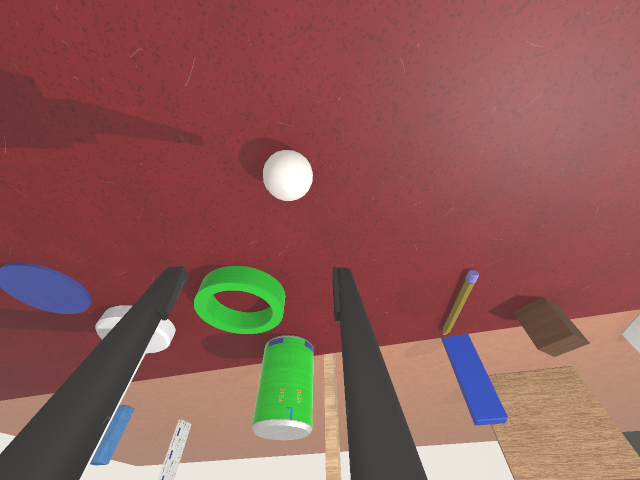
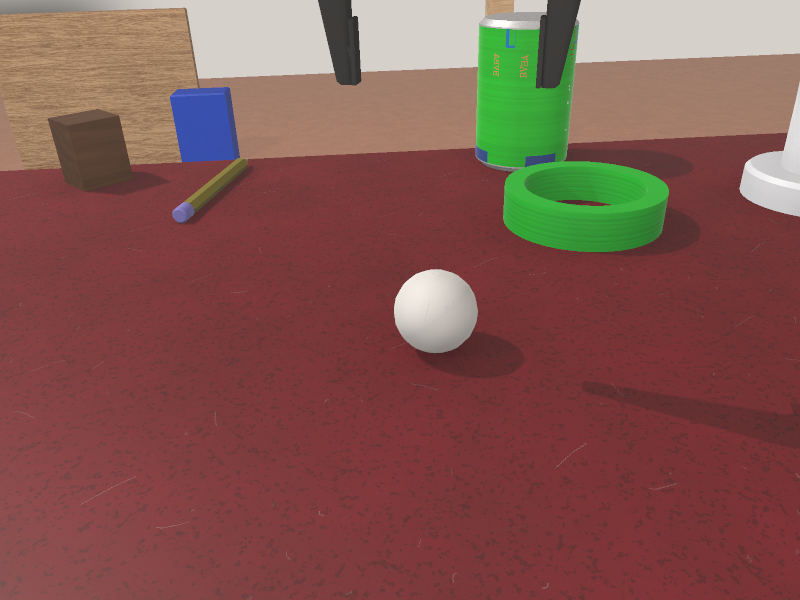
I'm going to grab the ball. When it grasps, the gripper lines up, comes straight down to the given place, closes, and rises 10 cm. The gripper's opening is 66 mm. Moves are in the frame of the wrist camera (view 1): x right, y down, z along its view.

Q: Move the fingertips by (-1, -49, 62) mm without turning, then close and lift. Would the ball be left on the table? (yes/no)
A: yes

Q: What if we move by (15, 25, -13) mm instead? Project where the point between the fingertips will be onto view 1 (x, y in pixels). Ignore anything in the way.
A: (289, 336)

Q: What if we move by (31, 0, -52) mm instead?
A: (333, 296)

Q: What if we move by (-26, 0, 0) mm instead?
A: (202, 271)

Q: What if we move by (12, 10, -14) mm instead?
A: (282, 300)
